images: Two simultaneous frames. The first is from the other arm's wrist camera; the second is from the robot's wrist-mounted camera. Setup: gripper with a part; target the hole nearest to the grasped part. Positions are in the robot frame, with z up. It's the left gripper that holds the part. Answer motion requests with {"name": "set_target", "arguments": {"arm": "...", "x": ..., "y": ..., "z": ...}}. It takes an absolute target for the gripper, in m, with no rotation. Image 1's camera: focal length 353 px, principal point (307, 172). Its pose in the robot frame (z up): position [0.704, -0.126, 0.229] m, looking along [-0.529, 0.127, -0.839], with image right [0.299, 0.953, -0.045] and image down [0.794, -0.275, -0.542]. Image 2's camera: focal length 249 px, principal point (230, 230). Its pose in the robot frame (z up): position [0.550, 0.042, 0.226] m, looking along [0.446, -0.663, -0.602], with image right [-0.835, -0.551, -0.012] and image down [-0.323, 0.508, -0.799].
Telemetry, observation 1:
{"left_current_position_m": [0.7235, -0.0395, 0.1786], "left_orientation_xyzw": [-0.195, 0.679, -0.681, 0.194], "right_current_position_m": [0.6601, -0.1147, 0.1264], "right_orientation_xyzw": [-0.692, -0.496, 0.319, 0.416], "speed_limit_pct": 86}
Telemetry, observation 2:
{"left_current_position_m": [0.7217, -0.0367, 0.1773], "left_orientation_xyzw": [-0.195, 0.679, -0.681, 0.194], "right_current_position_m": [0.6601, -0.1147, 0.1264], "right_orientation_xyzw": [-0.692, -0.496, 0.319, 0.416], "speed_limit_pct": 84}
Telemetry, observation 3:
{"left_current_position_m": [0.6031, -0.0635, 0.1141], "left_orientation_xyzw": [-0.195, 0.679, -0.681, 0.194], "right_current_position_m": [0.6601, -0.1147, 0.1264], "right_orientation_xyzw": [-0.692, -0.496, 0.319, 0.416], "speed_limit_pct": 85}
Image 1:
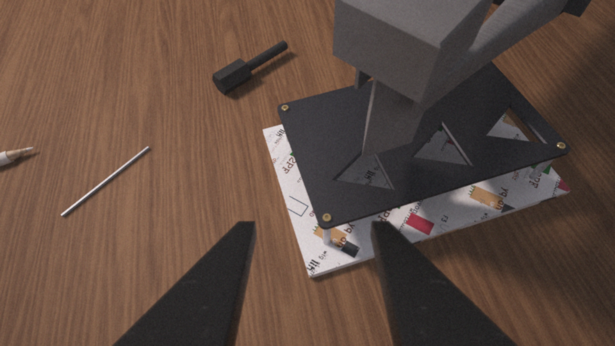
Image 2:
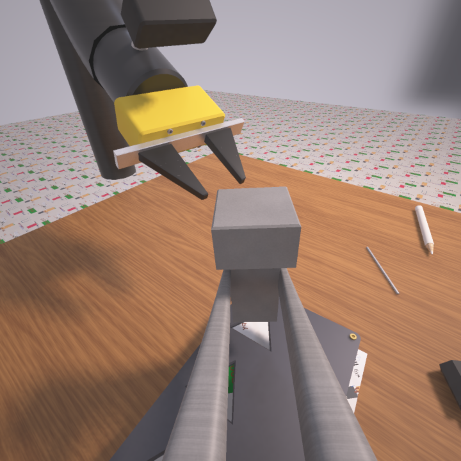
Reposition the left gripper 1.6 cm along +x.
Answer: {"name": "set_target", "arguments": {"arm": "left", "x": 0.6191, "y": -0.0635, "z": 0.1141}}

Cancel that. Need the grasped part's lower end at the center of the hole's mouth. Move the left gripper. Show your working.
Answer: Now at [0.6031, -0.0635, 0.1141]
Move by [0.0003, -0.0059, -0.0290]
x: 0.6031 + 0.0003 = 0.6034
y: -0.0635 - 0.0059 = -0.0694
z: 0.1141 - 0.0290 = 0.0851
Answer: {"name": "set_target", "arguments": {"arm": "left", "x": 0.6034, "y": -0.0694, "z": 0.0851}}
